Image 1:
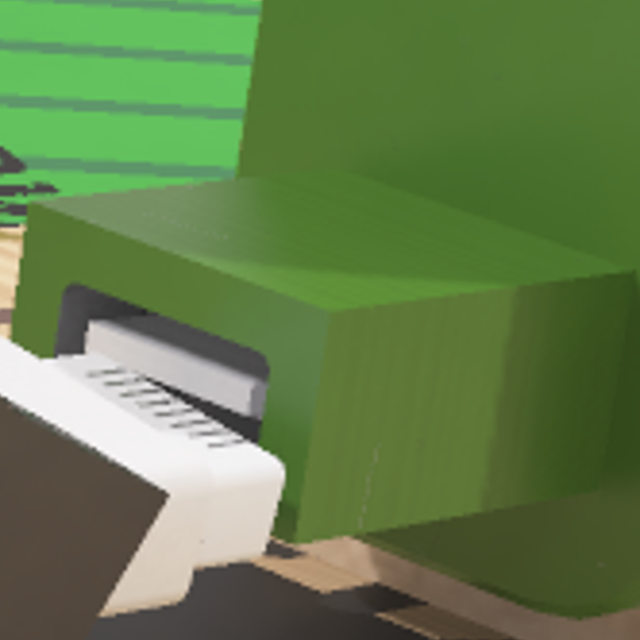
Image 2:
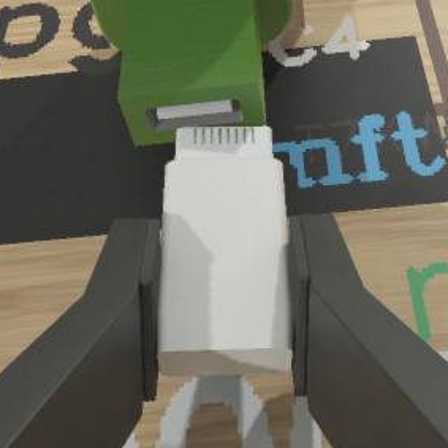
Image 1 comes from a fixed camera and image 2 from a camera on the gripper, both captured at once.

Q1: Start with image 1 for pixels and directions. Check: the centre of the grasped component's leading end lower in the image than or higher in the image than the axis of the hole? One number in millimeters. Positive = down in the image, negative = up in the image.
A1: +5.3
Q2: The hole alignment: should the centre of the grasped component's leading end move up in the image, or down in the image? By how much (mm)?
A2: up, 5.3 mm
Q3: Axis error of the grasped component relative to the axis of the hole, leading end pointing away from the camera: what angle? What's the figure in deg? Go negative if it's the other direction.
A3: -1
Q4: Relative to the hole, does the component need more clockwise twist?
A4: No.
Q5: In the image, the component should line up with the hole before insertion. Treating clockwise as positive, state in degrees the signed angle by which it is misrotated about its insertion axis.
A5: +8°
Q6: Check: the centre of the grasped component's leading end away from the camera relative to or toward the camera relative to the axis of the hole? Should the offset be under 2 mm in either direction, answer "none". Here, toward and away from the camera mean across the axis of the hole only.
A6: toward
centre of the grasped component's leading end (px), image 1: (177, 454)
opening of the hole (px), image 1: (158, 369)
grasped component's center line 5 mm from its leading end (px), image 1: (121, 462)
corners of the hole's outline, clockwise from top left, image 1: (64, 278), (272, 356), (255, 464), (49, 382)
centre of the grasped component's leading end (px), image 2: (224, 136)
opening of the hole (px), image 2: (194, 115)
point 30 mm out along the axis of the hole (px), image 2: (191, 267)
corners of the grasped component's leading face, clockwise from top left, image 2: (176, 126), (271, 125), (270, 146), (177, 148)
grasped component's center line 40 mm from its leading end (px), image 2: (225, 359)
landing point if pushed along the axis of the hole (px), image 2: (223, 124)
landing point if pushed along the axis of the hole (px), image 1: (209, 449)
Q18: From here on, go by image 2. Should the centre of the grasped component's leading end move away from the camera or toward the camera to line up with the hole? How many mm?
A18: toward, 2.8 mm
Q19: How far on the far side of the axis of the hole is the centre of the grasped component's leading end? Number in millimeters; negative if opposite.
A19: +2.8
